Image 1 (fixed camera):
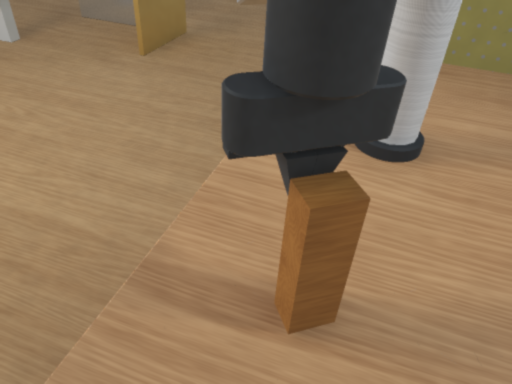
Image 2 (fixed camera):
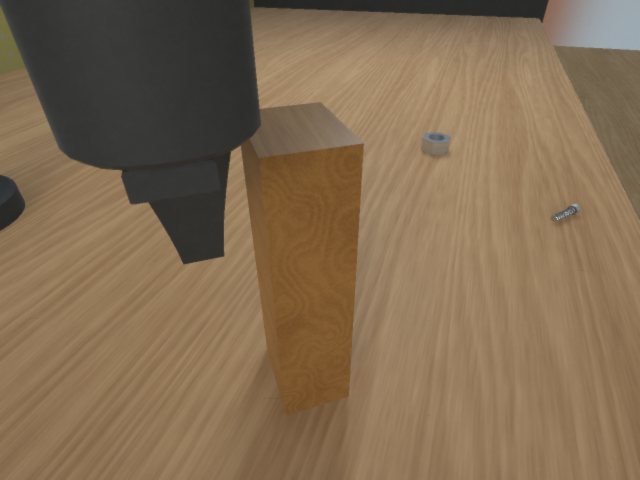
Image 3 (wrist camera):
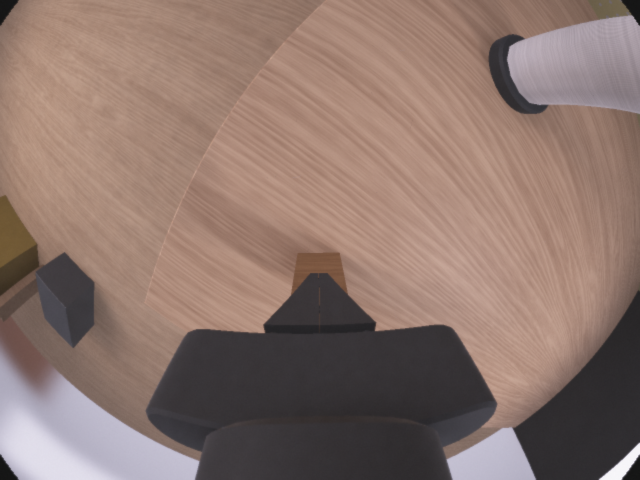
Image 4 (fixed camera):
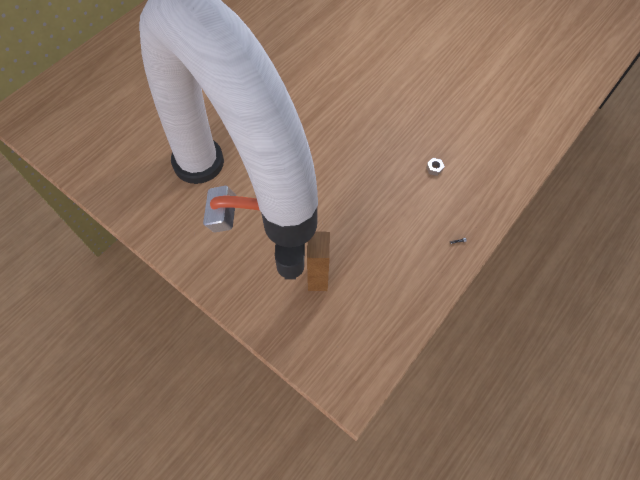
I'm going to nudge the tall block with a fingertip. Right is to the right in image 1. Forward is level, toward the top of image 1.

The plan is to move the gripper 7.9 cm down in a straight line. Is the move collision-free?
No
